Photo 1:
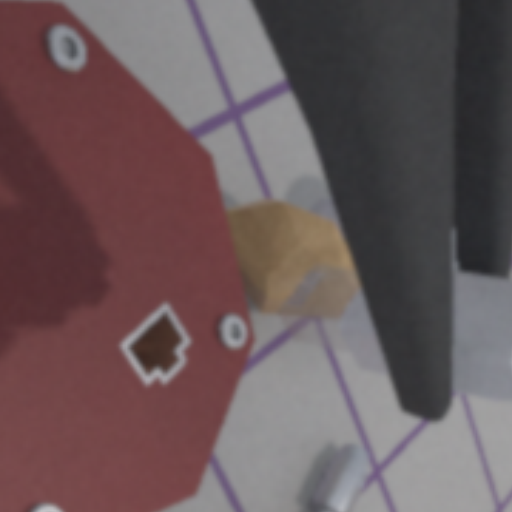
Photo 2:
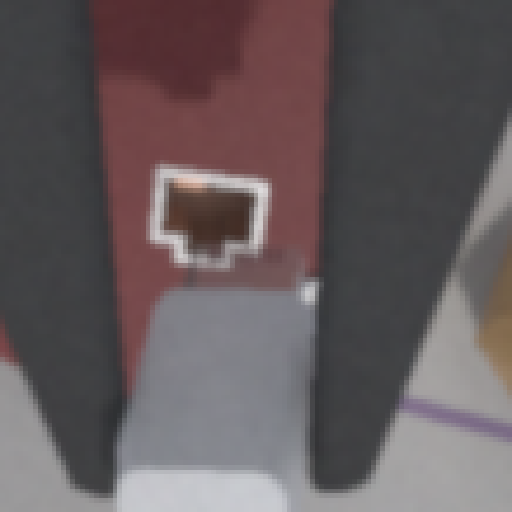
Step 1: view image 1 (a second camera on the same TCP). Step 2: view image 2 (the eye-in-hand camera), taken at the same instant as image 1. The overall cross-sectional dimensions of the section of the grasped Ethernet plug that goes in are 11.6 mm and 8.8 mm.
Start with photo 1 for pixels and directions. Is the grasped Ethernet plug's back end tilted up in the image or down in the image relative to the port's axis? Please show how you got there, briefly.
Tip at (303, 302)
30 mm back along its center line: (449, 330)
If it were straight, that would be at (448, 292)
The difference has a component of 37.7 px down in the image
At about 6.76 px/mm, that's 37.7 / 6.76 = 5.6 mm
Its back end leans asin(5.6 / 30) = 11° that way, so its tip points up in the image
Answer: down
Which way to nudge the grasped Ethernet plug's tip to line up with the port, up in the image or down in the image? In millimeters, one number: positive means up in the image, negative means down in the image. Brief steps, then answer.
Tip at (303, 302), port at (156, 343)
Gap along the axis ≈ 38.7 mm
Pushed straight in, it lands at (153, 311)
Its miss has a component of 32.2 px up in the image
Scale that way ≈ 5.43 px/mm
Offset = 32.2 / 5.43 = 5.9 mm
Answer: -5.9
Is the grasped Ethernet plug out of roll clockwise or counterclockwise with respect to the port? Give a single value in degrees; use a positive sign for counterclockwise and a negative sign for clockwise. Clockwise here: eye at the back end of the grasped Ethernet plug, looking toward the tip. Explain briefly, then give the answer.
Across its tip, its midline runs from (284, 326) to (321, 278)
Matched to the port, that would run from (282, 321) to (323, 282)
So it's rolled about 9° counterclockwise
Answer: +9
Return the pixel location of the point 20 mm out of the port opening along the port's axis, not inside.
(228, 340)
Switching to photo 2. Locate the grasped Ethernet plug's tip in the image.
(249, 274)
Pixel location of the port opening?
(209, 212)
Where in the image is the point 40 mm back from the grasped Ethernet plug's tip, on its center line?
(210, 483)
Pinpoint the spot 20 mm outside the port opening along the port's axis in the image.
(209, 260)
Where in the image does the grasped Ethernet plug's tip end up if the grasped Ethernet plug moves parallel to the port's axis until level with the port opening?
(241, 177)
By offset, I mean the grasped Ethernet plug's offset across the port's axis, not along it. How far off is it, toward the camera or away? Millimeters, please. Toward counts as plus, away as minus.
+4.1 mm
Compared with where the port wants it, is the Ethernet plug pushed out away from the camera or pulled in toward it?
Pulled in
